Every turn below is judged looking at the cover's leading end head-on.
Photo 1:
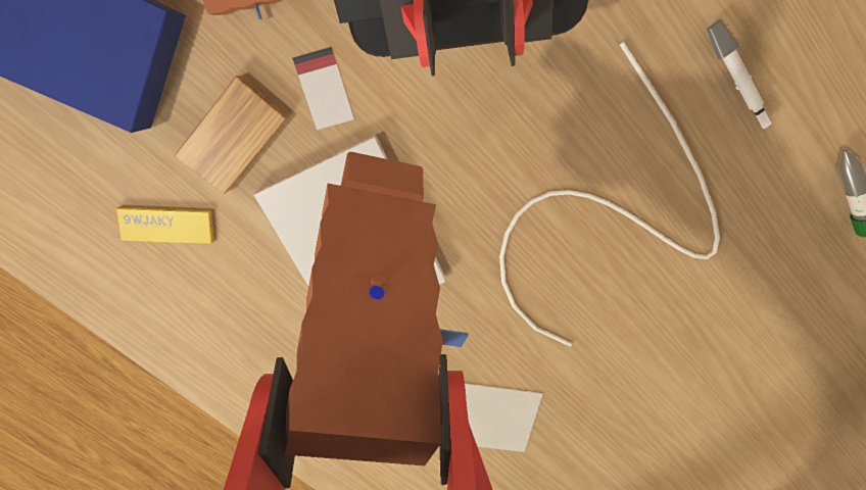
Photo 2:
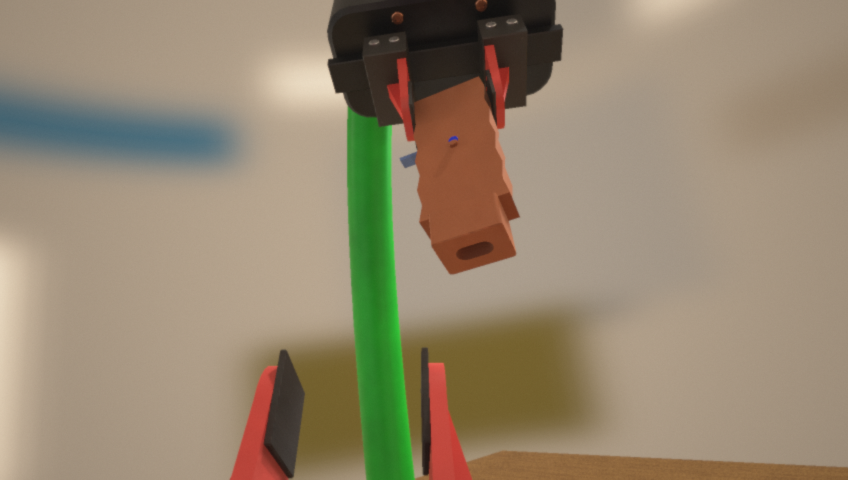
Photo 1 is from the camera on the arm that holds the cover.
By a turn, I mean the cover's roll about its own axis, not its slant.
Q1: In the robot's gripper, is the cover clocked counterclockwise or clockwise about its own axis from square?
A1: counterclockwise
